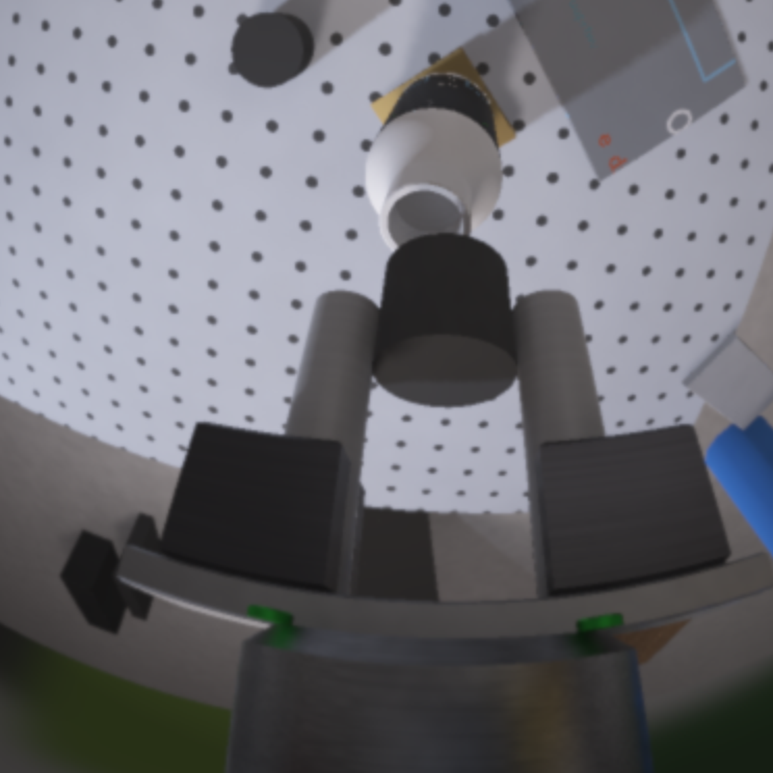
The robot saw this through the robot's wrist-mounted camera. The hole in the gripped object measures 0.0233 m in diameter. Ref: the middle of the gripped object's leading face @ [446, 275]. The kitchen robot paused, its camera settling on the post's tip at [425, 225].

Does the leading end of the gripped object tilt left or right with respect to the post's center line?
left

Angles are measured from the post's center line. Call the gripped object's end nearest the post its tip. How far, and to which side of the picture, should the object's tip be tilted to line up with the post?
2.7° to the right
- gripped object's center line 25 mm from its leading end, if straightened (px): [441, 350]
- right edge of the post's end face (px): [469, 230]
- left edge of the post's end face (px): [380, 219]
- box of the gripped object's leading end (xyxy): [385, 232, 507, 312]
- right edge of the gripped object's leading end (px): [507, 279]

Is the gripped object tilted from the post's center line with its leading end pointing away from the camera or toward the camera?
toward

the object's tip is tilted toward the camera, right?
yes
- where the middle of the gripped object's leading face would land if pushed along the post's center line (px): [448, 248]

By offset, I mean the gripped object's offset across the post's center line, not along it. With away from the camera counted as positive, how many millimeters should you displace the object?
-5.4 mm

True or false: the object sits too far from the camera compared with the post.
True
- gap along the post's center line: 0.0122 m
